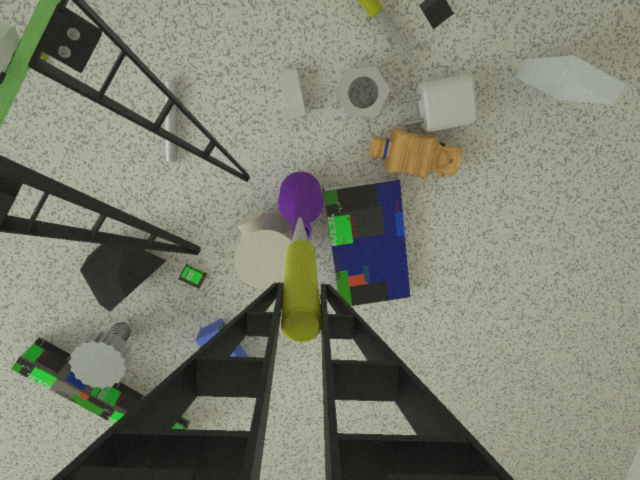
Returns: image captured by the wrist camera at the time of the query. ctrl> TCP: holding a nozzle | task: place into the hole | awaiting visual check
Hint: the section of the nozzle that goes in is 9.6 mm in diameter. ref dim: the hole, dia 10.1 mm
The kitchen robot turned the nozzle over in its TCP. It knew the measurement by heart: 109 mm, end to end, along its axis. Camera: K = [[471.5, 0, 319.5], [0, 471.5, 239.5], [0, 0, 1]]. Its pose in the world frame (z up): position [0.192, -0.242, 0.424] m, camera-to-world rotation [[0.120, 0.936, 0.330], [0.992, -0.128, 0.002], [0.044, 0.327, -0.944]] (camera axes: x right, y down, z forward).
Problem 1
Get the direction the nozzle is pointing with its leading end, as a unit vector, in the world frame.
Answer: [0.00, 0.00, -1.00]
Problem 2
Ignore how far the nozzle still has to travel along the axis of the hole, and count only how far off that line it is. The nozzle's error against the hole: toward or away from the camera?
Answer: Toward
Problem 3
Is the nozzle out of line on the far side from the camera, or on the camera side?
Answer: On the camera side, 30.6 mm.
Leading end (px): [300, 219]
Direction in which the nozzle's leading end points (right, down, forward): [-0.04, -0.33, 0.94]
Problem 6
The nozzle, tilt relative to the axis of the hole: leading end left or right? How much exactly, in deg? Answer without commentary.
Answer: 0 degrees
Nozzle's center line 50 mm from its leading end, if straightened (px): [300, 253]
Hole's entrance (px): [301, 233]
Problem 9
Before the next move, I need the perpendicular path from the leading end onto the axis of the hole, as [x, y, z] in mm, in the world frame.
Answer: [30.5, -2.9, 0.0]
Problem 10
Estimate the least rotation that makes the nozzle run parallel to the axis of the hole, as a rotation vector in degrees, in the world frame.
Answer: [0, 0, 0]
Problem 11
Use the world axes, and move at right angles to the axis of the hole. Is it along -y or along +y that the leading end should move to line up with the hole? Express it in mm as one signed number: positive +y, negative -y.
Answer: -2.9
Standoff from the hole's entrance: 69.9 mm
